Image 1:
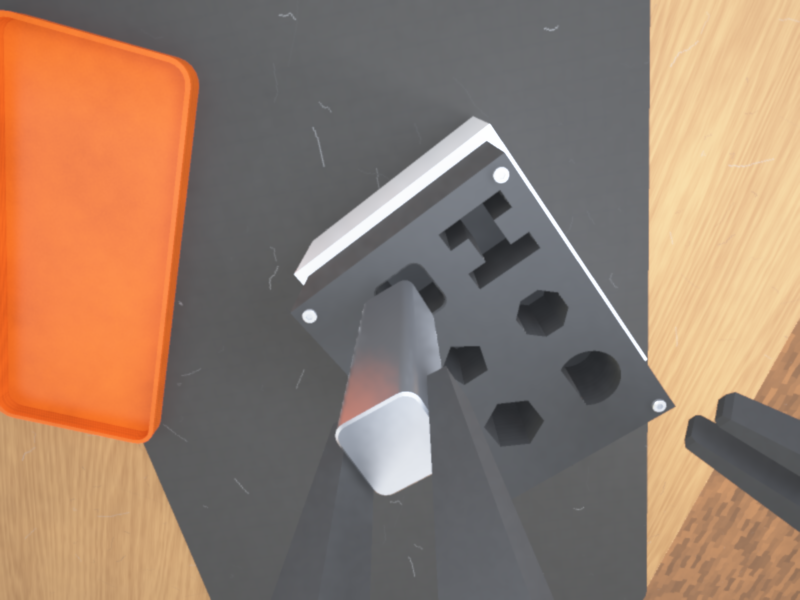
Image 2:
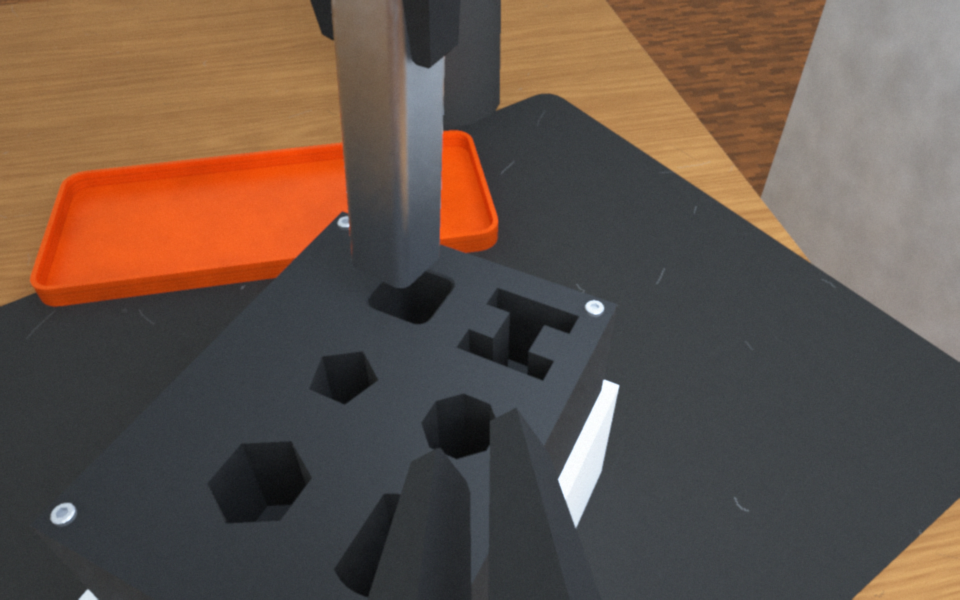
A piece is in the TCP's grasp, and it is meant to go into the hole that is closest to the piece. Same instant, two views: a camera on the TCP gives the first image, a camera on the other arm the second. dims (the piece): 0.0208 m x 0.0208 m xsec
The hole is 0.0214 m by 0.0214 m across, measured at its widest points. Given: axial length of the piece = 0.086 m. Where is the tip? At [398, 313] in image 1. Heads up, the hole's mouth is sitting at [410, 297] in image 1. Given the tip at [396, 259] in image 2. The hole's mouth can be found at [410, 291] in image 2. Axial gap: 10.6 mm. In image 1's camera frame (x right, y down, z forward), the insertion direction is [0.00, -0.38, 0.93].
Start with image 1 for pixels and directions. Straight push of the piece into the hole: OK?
No. Swing the piece's back end 4 degrees away from the viewer, pivoting on its tip. Roll it 6 degrees anticlockwise, as seen from its back end. Shift the piece 4.5 mm to the right and 2.0 mm toward the viewer. Then push it straight in.

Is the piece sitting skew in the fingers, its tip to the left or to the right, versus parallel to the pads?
Left
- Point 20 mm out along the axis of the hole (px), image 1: [411, 318]
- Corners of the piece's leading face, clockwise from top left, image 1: [362, 305], [407, 278], [435, 321], [390, 347]
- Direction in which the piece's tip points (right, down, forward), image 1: [0.01, -0.31, 0.95]
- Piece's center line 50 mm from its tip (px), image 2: [392, 112]
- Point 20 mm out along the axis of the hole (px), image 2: [405, 243]
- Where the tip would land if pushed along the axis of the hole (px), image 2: [399, 284]
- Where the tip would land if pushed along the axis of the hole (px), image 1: [398, 302]
